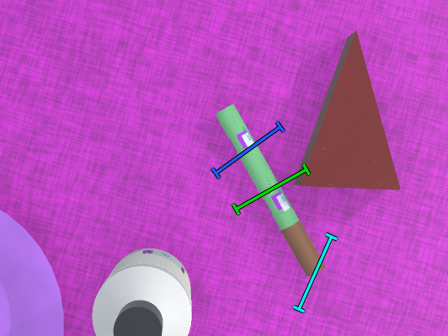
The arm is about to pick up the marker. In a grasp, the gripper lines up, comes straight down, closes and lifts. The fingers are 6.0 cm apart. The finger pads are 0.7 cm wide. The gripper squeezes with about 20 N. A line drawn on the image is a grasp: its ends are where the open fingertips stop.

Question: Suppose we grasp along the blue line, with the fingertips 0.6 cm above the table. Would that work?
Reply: Yes
